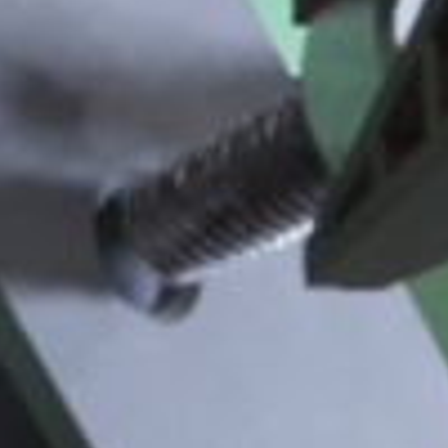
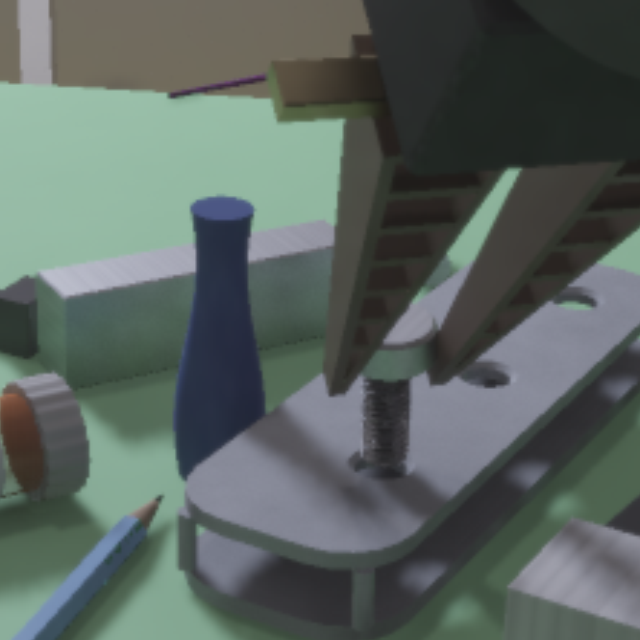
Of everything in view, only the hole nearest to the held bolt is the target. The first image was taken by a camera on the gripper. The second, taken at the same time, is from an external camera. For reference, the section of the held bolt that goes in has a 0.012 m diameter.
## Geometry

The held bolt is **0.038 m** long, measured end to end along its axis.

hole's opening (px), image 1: (150, 246)
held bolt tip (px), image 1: (163, 232)
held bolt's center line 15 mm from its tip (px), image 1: (277, 175)
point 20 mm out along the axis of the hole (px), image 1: (314, 187)
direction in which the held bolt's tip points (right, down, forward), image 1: [-0.54, 0.27, 0.80]
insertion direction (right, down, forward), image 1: [-0.61, 0.21, 0.76]
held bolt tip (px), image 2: (384, 454)
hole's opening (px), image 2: (381, 463)
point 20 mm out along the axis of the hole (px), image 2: (385, 389)
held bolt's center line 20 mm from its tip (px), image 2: (386, 384)
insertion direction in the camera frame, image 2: [-0.04, 0.88, 0.48]
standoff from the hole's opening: 3 mm
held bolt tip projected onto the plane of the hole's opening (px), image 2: (383, 466)
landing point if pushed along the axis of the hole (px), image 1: (137, 241)
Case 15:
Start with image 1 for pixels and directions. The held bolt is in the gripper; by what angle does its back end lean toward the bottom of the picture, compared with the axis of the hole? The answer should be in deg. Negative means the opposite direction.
-5
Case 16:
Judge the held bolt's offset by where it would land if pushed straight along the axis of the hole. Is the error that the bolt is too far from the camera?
No
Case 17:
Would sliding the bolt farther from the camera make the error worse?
No
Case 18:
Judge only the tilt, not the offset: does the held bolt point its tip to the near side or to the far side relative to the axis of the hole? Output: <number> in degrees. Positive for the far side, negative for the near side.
+3
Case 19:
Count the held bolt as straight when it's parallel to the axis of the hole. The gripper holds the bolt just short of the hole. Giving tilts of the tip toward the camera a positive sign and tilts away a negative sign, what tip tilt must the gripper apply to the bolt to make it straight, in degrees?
+3°
